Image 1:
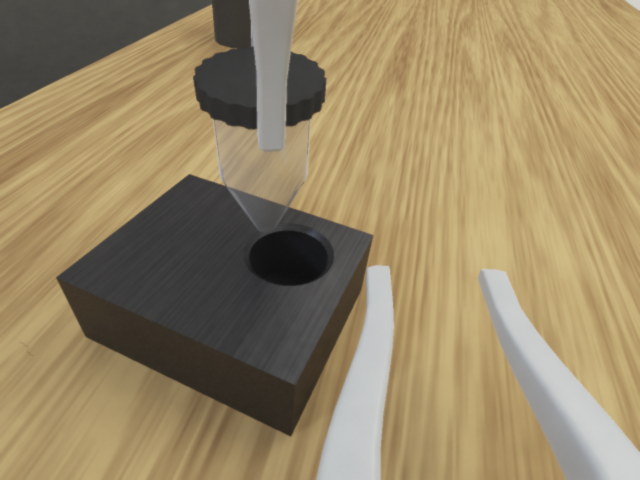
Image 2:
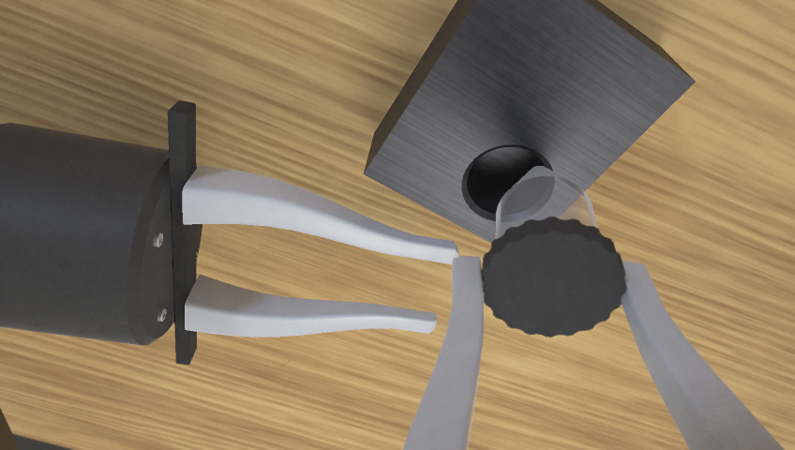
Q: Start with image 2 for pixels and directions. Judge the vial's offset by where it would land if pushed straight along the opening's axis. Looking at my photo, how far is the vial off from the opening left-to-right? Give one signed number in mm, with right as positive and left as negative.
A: +11.3 mm
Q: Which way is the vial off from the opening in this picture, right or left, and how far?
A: Right, 11.3 mm
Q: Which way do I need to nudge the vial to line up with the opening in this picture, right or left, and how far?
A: Left, 11.3 mm
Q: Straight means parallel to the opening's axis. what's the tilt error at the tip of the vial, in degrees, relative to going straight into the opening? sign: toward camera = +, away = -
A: -3°
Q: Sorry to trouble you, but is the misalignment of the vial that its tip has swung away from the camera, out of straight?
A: Yes
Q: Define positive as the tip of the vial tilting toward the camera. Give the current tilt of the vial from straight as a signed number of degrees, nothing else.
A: -3
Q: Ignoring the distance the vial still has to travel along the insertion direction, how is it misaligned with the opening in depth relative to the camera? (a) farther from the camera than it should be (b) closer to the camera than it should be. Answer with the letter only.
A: b
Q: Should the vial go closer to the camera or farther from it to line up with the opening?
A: Farther
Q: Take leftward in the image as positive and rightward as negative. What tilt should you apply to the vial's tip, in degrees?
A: 4°
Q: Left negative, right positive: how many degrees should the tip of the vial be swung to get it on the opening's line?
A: -4°
